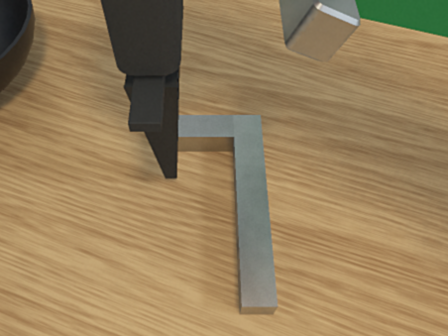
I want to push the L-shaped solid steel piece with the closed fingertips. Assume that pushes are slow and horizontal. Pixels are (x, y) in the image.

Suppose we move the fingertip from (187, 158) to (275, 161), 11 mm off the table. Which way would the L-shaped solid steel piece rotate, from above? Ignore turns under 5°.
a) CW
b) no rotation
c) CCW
a

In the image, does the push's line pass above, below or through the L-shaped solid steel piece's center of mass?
Above it

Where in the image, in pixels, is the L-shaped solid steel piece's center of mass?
(238, 185)
